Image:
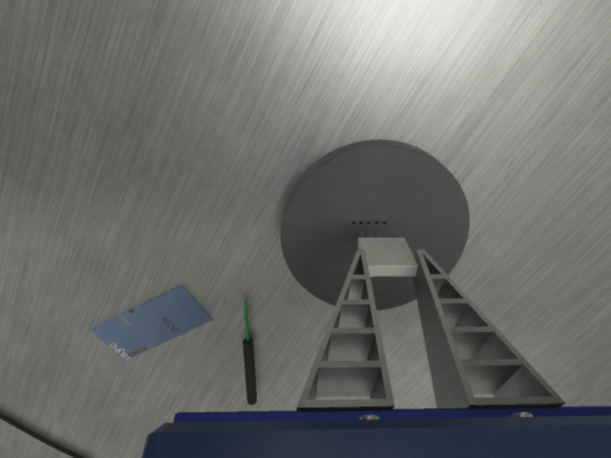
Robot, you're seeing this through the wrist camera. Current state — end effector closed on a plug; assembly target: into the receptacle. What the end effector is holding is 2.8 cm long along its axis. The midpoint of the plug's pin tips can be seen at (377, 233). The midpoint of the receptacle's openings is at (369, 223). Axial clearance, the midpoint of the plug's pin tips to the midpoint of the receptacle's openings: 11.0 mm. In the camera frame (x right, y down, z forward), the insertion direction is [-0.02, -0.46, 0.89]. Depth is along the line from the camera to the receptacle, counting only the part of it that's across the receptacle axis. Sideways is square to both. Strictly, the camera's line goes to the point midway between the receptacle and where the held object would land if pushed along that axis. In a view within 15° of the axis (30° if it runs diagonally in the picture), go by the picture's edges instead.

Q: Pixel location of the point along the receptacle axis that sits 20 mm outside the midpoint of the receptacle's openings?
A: (376, 246)
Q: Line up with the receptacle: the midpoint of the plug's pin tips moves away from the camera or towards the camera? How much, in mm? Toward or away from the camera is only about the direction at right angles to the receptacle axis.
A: Away, 0.1 mm
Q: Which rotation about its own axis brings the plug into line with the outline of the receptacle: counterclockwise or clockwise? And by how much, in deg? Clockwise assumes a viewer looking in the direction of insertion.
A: 0.0°
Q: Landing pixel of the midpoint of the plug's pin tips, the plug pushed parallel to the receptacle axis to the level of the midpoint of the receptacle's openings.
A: (373, 221)
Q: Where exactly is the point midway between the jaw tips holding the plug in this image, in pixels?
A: (388, 258)
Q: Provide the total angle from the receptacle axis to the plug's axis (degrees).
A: 0.3°
